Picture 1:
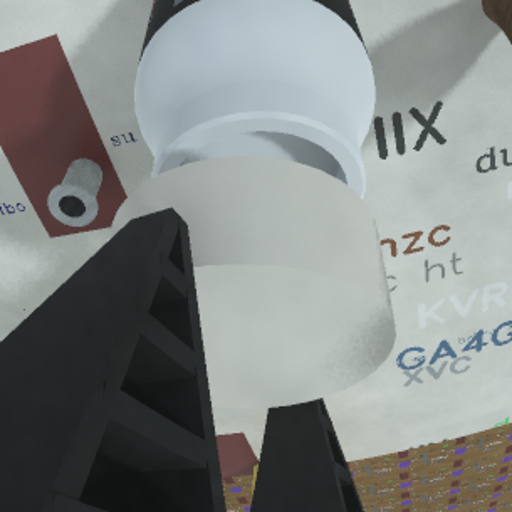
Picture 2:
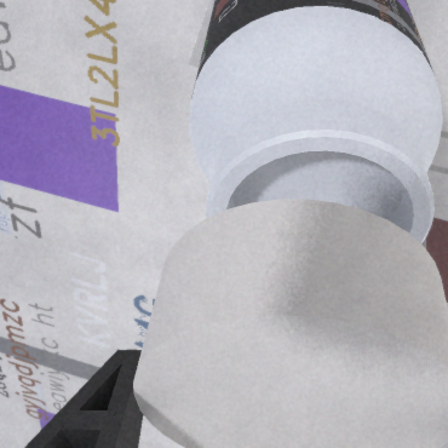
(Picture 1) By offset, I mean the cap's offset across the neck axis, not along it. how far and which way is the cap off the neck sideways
4 mm left
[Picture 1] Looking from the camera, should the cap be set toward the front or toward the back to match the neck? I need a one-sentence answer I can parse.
It should be set toward the back.
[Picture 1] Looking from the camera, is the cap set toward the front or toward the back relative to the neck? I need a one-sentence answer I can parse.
It is set toward the front.
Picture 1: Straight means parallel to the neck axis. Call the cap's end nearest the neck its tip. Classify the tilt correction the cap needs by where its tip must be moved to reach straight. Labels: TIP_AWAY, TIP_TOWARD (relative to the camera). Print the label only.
TIP_TOWARD
